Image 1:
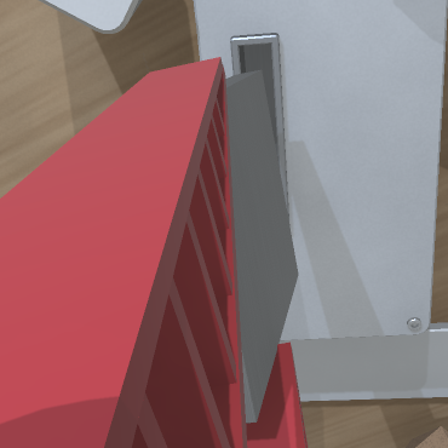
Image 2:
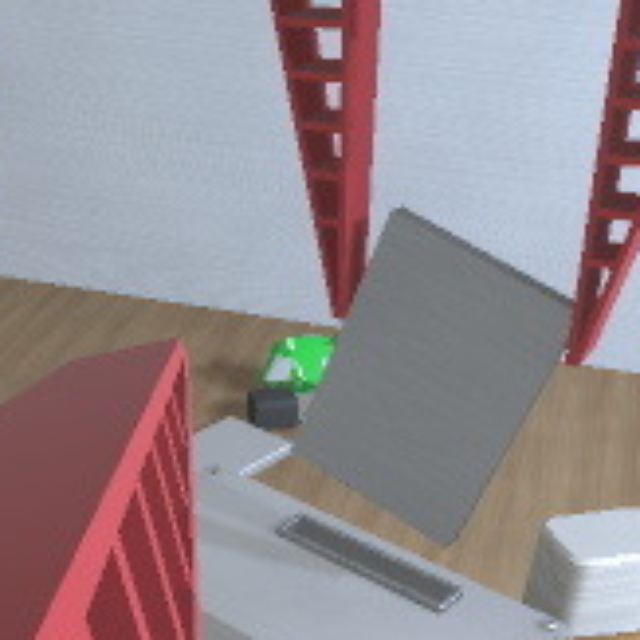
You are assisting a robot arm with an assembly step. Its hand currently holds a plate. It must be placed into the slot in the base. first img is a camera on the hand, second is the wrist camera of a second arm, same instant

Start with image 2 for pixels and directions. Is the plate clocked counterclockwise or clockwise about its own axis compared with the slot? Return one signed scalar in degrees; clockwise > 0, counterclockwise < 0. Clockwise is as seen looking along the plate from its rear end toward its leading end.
-7.6

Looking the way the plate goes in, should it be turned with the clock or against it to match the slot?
With it

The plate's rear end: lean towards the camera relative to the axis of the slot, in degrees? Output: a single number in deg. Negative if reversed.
0.7

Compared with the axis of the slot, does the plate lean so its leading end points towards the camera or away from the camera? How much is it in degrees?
0.7° away

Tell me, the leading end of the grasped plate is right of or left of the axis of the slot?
left

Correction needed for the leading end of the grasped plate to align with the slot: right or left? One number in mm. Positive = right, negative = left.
1

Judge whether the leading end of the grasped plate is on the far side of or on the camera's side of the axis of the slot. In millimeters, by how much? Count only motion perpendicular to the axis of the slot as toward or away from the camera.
1 mm to the camera's side
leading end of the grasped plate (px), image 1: (267, 177)
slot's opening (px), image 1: (261, 142)
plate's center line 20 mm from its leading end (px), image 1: (256, 195)
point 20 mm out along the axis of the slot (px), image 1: (261, 172)
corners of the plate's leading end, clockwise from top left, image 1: (235, 74), (261, 69), (298, 274), (273, 277)
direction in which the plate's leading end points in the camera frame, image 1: [0.19, -0.27, 0.95]
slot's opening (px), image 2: (366, 556)
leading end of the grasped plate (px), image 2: (371, 495)
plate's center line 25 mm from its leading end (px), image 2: (407, 423)
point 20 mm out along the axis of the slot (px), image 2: (375, 500)
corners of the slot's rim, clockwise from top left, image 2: (284, 527), (301, 516), (455, 588), (439, 601)
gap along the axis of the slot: 22 mm
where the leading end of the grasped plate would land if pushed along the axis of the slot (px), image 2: (362, 558)
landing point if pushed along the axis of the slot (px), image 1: (267, 143)

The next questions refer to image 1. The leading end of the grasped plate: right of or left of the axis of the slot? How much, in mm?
2 mm right
